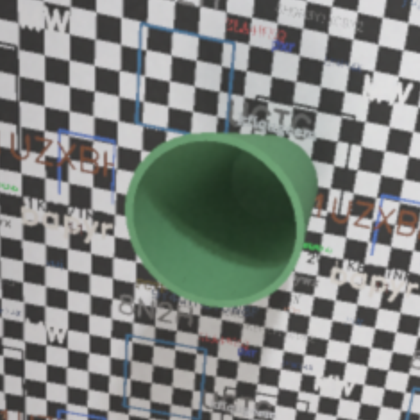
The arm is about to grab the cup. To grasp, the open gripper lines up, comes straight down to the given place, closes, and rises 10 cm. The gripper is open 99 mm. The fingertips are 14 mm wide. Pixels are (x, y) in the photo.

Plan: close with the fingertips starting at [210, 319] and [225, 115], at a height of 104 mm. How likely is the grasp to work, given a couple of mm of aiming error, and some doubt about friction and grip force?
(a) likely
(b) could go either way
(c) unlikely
a
